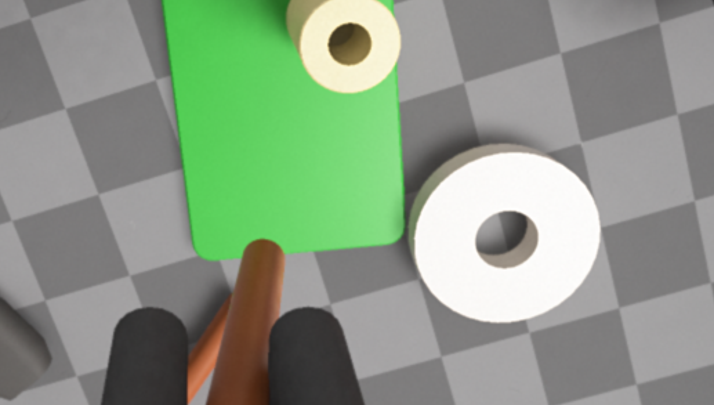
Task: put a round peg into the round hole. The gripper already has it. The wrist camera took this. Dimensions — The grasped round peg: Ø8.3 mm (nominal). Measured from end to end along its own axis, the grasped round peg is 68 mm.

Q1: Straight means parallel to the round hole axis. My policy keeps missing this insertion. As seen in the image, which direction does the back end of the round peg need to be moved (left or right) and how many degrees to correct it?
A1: Right, 6 degrees
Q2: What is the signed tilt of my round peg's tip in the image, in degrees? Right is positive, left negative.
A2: 6°
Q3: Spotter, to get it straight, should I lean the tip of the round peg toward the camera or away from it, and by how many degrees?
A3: Toward the camera, 4°
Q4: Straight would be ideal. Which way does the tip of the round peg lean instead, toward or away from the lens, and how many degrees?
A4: Away from the lens, 4°
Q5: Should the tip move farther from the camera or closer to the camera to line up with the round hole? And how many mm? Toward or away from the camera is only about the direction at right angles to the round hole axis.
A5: 27 mm closer
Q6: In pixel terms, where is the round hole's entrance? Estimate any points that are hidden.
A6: (349, 44)
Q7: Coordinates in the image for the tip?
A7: (264, 257)
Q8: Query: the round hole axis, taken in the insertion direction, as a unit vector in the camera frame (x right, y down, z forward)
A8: [0.02, -0.22, 0.97]
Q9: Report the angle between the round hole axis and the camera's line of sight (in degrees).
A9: 14
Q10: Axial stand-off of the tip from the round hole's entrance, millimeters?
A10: Unclear when looking along the axis: probably 19 to 36 mm. A look from the side would help.
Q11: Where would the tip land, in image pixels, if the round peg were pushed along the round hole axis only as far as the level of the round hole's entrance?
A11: (257, 195)
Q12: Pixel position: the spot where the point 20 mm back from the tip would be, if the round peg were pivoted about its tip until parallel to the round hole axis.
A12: (269, 314)
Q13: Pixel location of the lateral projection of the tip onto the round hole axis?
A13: (377, 76)
